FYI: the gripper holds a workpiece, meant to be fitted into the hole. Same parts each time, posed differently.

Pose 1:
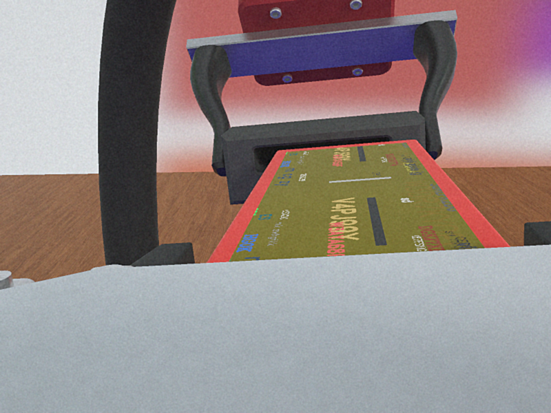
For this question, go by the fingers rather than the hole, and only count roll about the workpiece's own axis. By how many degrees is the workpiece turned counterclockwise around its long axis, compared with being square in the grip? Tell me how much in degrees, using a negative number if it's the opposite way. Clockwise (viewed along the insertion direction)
0.0
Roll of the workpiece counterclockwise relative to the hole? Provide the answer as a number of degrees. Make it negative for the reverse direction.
0.0
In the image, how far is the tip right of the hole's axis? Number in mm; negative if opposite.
8.9
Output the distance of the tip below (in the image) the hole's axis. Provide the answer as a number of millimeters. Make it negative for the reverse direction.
-0.9
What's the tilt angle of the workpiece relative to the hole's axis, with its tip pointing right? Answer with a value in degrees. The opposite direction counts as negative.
0.4
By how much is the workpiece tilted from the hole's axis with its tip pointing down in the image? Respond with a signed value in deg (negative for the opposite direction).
1.0
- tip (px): [346, 157]
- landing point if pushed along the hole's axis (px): [346, 153]
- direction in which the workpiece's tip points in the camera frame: [0.11, -0.27, 0.96]

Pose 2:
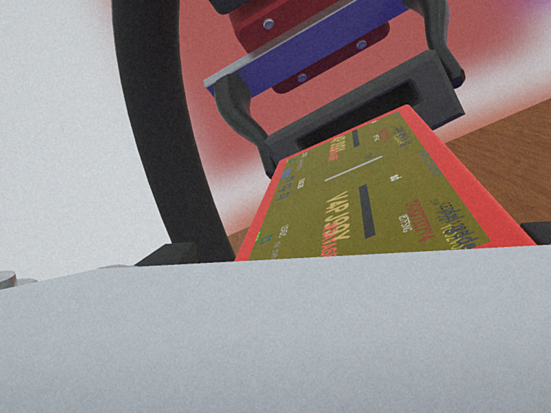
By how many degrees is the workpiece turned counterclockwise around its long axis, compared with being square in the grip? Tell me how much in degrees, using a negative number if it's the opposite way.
19.7
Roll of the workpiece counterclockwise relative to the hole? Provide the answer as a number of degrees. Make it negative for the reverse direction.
-3.6
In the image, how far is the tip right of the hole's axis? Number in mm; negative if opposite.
-4.3
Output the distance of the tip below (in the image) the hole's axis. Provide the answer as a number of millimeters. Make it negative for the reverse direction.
4.9
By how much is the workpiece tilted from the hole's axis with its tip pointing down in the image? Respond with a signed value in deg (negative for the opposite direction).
-2.3
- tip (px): [346, 144]
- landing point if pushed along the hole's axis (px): [345, 134]
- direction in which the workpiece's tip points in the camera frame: [0.11, -0.31, 0.95]

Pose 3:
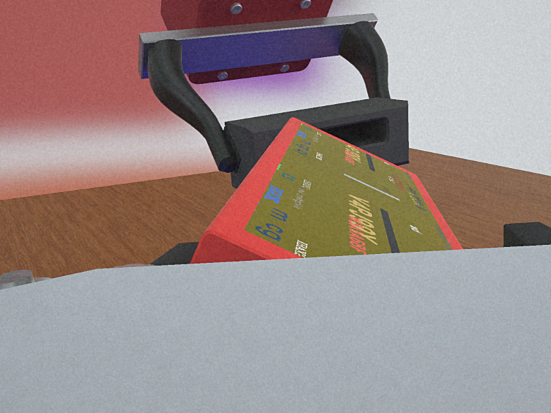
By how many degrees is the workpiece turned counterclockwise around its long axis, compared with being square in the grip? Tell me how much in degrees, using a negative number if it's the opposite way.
-30.0
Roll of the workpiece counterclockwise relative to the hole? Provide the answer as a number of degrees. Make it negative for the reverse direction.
-30.0
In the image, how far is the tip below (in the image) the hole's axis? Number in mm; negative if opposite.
4.9
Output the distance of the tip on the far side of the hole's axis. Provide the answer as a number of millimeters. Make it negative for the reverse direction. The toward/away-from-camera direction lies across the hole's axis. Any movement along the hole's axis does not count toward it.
-7.4
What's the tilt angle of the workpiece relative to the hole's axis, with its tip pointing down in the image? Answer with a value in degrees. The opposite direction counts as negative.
-9.1
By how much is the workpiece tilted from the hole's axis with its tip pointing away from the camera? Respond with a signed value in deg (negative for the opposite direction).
31.0
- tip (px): [349, 157]
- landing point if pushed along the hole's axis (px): [316, 147]
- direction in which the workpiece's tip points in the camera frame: [0.11, -0.27, 0.96]

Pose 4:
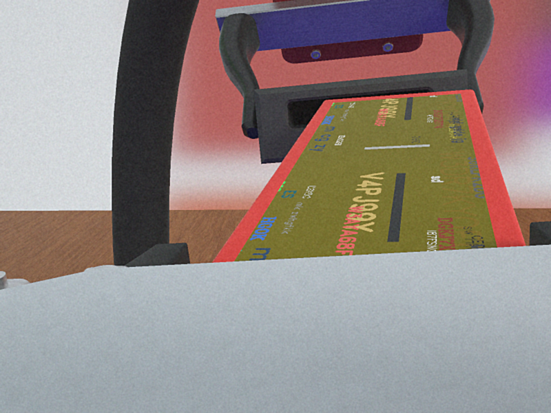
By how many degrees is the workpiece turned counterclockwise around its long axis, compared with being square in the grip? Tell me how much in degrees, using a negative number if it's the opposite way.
0.9
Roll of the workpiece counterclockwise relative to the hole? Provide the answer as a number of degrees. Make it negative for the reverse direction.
0.0
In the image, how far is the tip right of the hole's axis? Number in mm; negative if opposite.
12.4
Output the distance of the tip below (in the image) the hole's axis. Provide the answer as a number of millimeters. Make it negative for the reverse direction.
-0.8
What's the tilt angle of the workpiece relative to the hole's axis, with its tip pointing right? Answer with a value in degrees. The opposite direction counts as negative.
7.6
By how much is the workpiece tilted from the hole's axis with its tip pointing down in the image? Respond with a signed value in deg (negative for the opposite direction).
-12.3
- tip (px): [396, 107]
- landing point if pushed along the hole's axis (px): [394, 107]
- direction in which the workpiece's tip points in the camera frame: [0.24, -0.41, 0.88]

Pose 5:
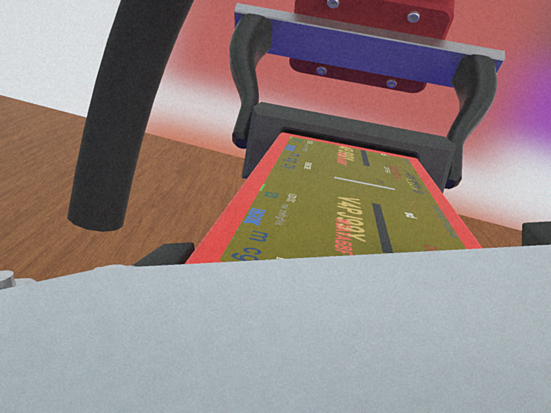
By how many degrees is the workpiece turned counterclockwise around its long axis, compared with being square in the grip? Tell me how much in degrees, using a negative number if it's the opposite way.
-15.7
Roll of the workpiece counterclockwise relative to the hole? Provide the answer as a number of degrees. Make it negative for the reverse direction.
0.0
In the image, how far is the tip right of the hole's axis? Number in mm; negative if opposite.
-0.1
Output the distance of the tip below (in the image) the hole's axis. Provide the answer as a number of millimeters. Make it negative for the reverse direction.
0.1
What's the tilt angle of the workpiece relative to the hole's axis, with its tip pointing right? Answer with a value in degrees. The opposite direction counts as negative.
-0.1
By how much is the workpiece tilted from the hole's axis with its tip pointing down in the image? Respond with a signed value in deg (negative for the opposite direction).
0.0
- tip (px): [346, 157]
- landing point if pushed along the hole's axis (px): [346, 154]
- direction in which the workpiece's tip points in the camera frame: [0.11, -0.27, 0.96]

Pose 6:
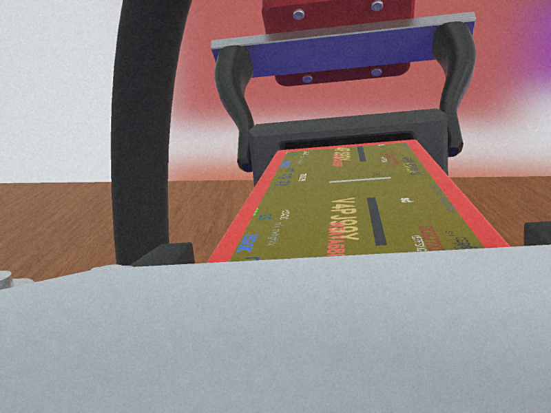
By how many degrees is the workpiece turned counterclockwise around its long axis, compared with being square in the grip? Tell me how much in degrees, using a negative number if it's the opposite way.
0.0
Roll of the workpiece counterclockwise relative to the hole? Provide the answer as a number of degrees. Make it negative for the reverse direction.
0.0
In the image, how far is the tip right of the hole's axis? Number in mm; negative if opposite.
0.0
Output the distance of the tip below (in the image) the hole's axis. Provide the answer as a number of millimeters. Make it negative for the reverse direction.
0.0
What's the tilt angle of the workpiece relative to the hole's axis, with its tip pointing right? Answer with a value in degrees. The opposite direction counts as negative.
0.0
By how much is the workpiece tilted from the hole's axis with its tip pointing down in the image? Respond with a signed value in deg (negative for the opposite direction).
0.0
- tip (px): [346, 157]
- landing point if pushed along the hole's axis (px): [345, 150]
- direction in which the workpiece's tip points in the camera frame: [0.11, -0.27, 0.96]

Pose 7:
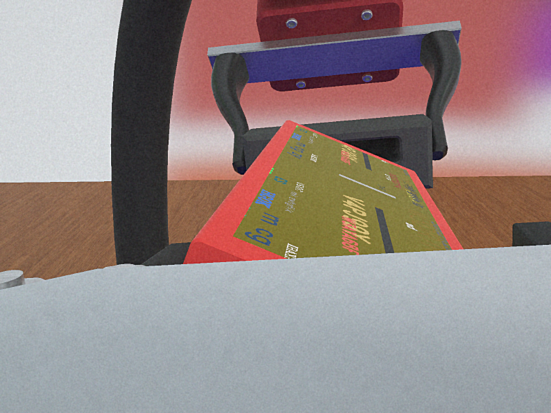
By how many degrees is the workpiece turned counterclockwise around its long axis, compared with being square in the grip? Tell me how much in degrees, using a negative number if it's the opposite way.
-27.2
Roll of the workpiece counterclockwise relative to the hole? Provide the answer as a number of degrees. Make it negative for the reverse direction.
-27.2
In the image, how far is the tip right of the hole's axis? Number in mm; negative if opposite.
3.9
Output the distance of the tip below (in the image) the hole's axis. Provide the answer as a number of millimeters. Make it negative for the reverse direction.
-3.5
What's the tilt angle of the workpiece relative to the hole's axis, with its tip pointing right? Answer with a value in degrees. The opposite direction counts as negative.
0.0
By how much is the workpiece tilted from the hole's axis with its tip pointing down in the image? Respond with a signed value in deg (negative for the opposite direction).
0.0
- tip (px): [346, 156]
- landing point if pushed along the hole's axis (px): [345, 146]
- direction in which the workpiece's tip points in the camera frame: [0.11, -0.27, 0.96]

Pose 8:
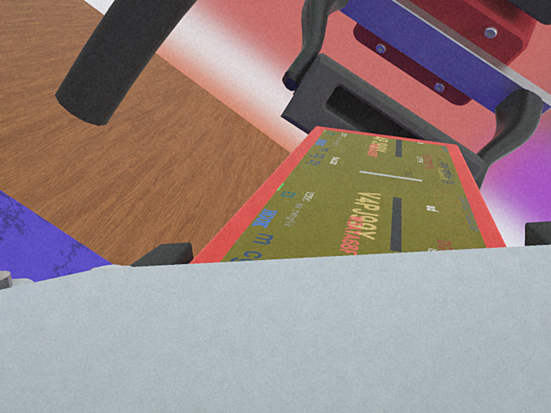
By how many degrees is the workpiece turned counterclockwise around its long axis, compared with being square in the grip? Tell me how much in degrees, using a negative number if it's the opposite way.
-11.5
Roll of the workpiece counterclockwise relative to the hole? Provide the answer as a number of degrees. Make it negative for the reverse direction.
26.2
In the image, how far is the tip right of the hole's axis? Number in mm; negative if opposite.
-1.9
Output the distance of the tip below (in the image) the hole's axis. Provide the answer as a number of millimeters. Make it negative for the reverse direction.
3.1
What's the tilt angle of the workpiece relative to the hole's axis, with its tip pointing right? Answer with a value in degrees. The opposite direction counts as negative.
4.2
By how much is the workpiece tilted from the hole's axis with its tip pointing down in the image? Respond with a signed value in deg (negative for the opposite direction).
-1.3
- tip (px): [383, 147]
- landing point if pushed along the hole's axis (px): [381, 141]
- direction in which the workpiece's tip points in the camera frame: [0.22, -0.30, 0.93]
